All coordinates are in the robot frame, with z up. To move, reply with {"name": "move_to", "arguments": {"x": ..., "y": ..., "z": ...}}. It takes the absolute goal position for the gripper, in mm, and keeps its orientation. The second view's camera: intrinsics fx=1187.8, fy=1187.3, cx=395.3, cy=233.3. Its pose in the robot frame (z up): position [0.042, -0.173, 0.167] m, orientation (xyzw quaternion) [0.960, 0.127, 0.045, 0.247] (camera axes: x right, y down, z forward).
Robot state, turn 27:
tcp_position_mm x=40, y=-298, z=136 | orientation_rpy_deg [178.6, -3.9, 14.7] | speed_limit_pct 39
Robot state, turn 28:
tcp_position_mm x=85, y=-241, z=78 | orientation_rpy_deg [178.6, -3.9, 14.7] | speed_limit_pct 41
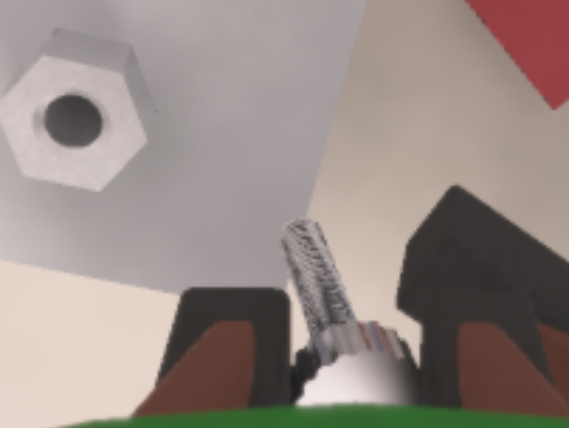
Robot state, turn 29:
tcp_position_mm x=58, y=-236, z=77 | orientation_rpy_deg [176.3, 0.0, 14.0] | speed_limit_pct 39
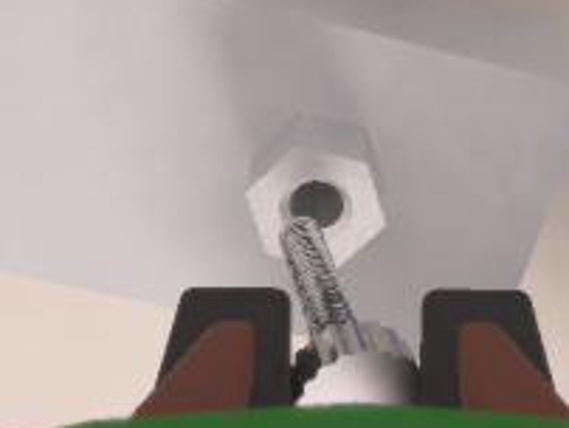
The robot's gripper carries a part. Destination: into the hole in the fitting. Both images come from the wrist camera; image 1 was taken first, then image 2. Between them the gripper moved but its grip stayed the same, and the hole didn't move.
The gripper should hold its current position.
{"name": "move_to", "arguments": {"x": 58, "y": -236, "z": 77}}
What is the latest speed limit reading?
39%
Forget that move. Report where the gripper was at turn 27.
x=40, y=-298, z=136
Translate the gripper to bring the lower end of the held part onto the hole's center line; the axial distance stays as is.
{"name": "move_to", "arguments": {"x": 60, "y": -236, "z": 77}}
